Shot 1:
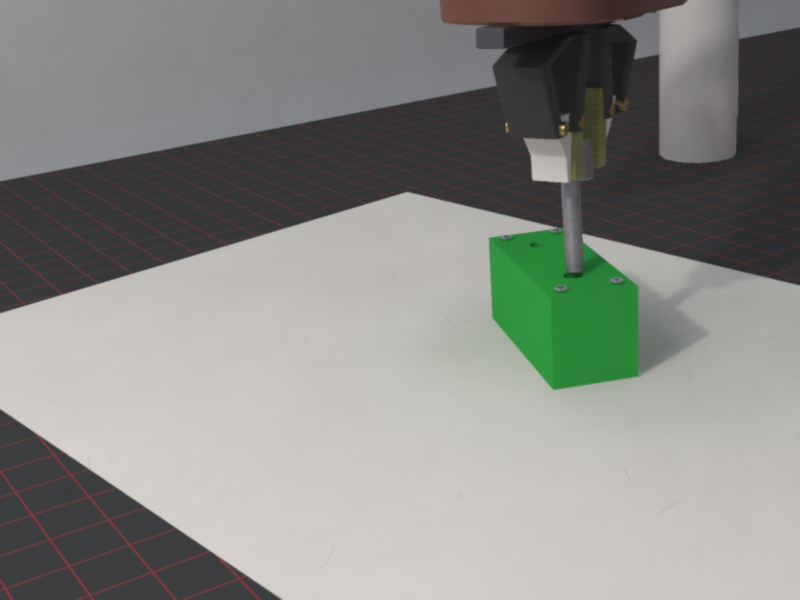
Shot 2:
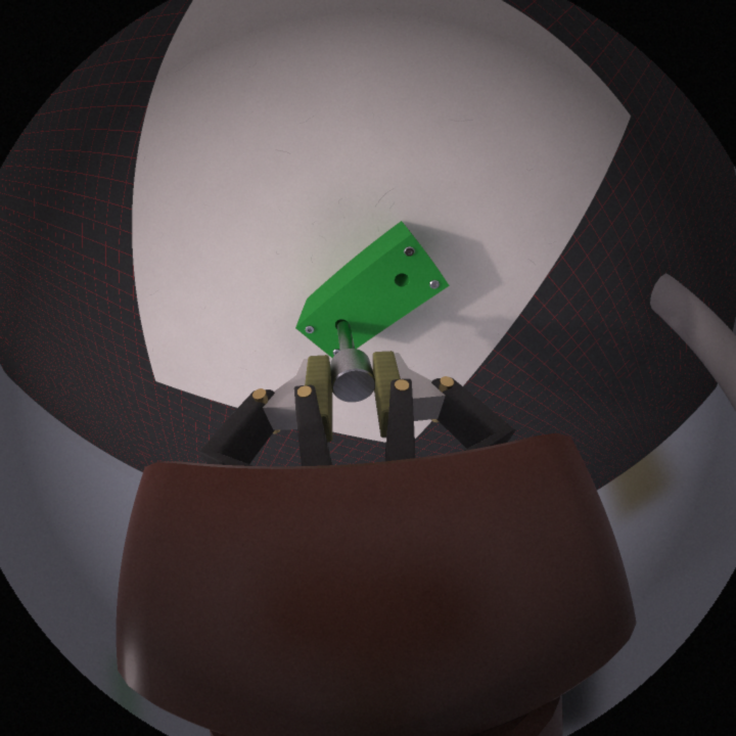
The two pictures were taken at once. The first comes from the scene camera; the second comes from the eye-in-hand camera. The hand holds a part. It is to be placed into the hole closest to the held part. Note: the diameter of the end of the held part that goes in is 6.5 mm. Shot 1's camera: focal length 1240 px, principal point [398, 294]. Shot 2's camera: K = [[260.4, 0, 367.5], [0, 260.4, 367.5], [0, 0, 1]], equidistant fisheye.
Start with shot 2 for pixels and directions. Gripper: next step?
Swing the part's back end 7.5° left and 6.4° farther from the camera, pivoting on its tip. Shift the part 1.0 mm left. Then guide it straight in.
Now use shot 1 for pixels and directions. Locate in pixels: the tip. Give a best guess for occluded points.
[575, 272]
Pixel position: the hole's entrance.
[573, 275]
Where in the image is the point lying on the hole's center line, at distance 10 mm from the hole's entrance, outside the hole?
[572, 247]
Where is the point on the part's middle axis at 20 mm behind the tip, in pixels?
[572, 215]
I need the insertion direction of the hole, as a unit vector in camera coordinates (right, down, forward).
[0.07, 0.94, 0.34]
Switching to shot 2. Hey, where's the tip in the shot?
[343, 326]
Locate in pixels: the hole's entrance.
[341, 325]
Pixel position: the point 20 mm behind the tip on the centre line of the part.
[347, 347]
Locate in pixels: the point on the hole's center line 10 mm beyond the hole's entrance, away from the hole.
[340, 336]
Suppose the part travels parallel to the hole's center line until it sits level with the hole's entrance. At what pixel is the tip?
[343, 325]
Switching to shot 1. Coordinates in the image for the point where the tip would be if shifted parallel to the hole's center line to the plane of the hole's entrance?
[575, 274]
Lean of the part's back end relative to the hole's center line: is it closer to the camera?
No
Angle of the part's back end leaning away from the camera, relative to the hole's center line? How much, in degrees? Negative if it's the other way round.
+9.6
